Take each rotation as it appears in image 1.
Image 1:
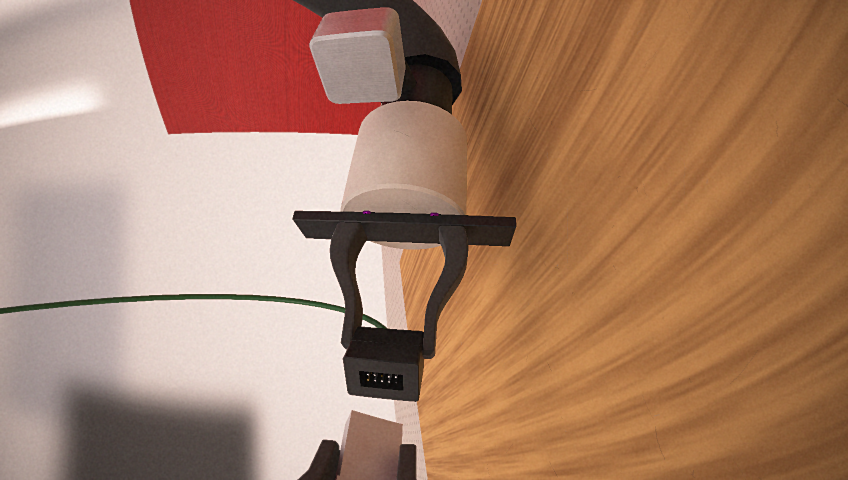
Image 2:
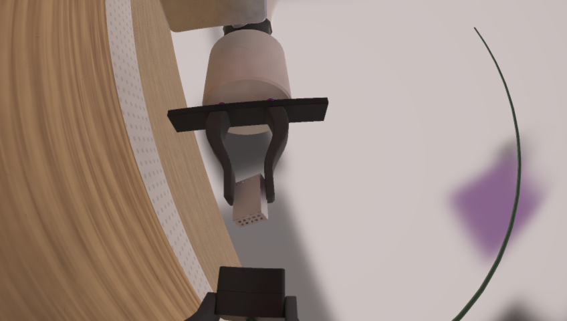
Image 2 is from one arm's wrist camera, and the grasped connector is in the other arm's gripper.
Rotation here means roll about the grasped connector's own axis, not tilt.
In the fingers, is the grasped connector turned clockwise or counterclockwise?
clockwise
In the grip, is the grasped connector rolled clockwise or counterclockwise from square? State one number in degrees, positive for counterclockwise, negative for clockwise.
-22
